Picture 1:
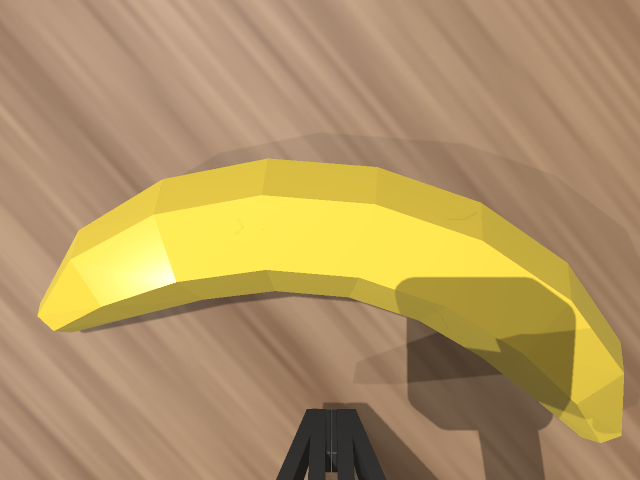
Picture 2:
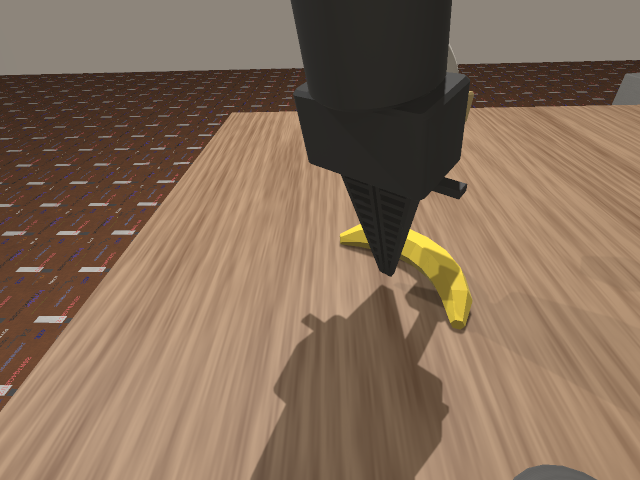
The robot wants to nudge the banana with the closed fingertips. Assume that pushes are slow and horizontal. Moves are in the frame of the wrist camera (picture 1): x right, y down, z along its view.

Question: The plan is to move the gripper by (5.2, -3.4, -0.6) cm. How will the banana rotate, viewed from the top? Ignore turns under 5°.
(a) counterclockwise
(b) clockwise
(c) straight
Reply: a
